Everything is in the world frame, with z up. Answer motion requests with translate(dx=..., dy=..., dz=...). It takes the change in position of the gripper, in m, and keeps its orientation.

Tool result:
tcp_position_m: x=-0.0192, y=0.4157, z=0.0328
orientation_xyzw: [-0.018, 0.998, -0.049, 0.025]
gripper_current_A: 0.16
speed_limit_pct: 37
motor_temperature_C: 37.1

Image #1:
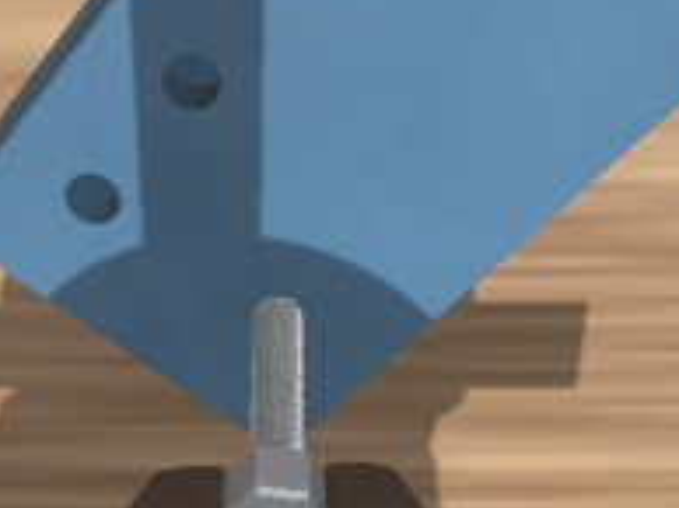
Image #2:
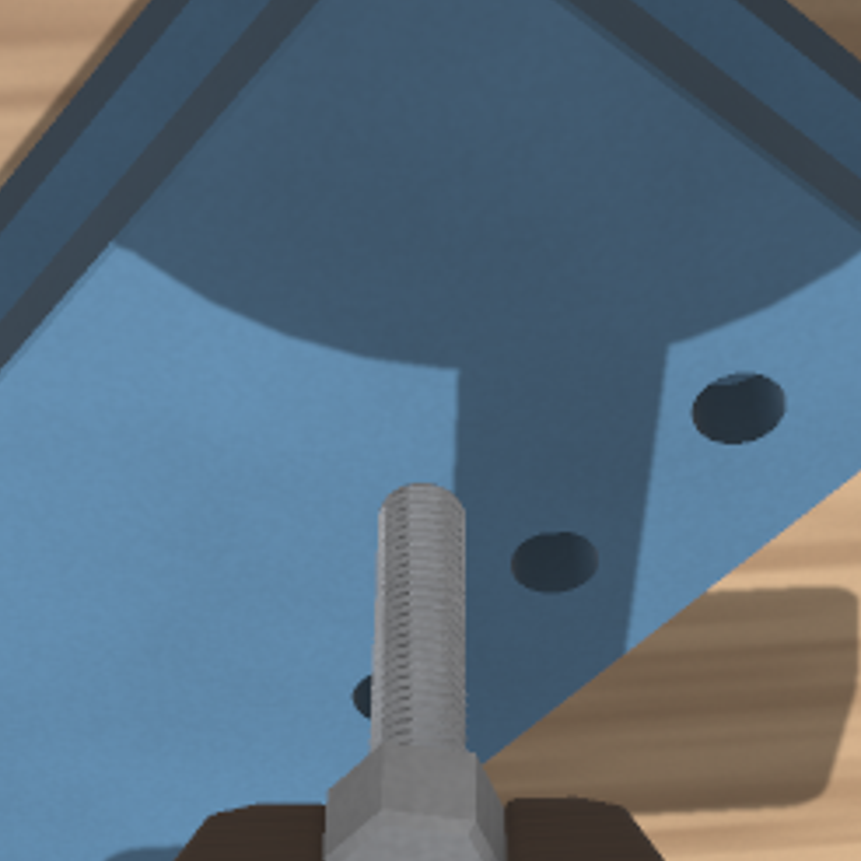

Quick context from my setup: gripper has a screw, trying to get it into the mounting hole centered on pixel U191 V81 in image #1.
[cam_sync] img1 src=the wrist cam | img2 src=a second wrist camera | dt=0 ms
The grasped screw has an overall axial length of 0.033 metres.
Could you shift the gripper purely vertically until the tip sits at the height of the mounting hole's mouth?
translate(dx=0.0000, dy=0.0000, dz=-0.0159)
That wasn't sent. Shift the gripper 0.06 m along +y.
translate(dx=0.0000, dy=0.0600, dz=0.0000)
